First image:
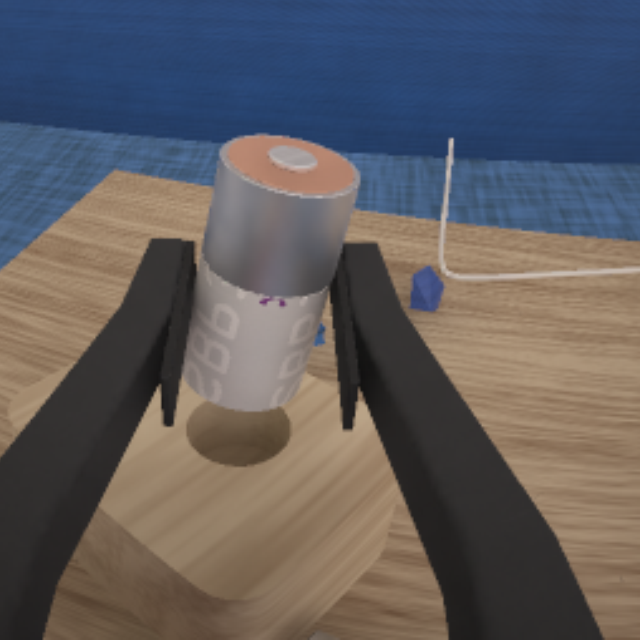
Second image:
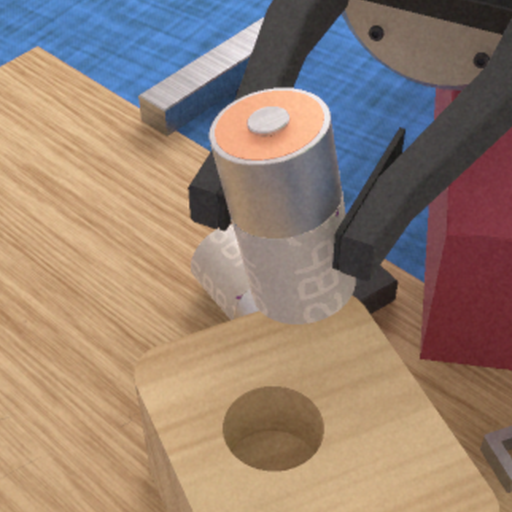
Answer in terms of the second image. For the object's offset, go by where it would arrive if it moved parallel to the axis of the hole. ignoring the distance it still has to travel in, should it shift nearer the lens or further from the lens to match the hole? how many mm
nearer the lens, 17 mm
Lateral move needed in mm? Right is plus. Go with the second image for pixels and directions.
-6 mm
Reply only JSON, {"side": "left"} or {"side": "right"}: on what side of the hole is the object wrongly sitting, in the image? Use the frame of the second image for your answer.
{"side": "right"}
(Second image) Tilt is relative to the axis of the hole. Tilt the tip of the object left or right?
Left
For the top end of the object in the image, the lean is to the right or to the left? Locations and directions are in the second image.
left
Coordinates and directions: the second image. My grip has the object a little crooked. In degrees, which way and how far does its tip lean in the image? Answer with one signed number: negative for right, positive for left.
-10°
